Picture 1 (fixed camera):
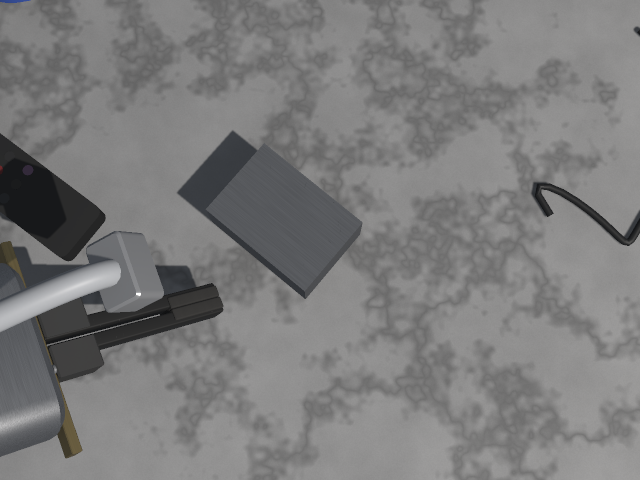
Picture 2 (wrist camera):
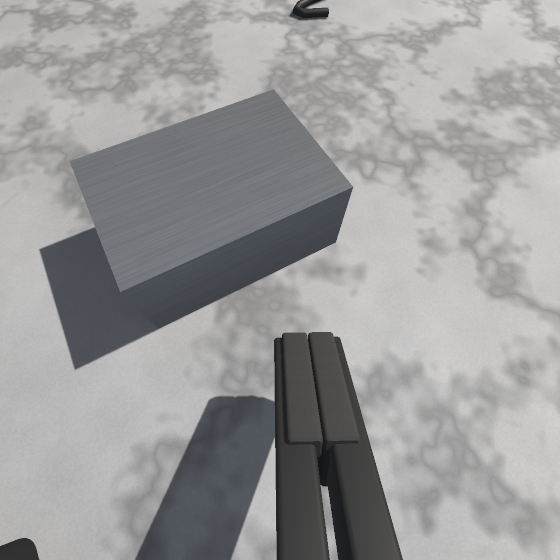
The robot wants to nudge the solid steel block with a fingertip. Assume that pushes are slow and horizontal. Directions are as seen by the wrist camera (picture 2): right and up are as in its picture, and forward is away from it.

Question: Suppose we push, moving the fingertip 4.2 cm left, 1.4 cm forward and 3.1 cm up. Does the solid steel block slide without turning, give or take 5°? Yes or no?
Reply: No

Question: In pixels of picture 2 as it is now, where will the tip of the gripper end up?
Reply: (182, 254)
